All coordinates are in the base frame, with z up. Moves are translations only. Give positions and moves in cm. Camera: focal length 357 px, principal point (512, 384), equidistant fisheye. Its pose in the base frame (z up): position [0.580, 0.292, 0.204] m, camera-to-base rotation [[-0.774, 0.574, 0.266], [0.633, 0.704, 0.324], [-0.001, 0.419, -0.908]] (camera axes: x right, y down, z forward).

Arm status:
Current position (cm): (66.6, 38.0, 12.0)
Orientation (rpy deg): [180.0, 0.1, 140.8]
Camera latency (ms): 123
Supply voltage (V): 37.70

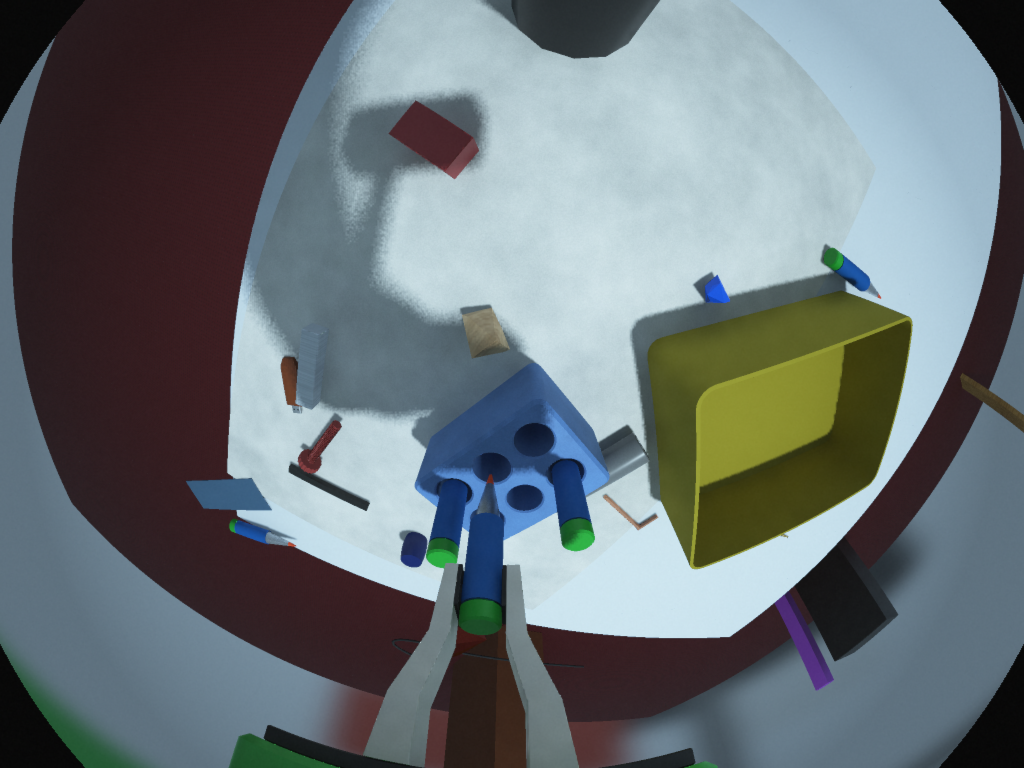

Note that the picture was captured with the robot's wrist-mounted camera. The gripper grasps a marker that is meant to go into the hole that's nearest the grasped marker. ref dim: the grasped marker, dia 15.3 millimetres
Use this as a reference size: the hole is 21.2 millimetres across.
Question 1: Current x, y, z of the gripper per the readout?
(66.6, 38.0, 12.0)
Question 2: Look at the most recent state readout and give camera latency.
123 ms
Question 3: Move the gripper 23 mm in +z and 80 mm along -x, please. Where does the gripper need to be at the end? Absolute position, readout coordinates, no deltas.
(58.6, 38.0, 14.3)
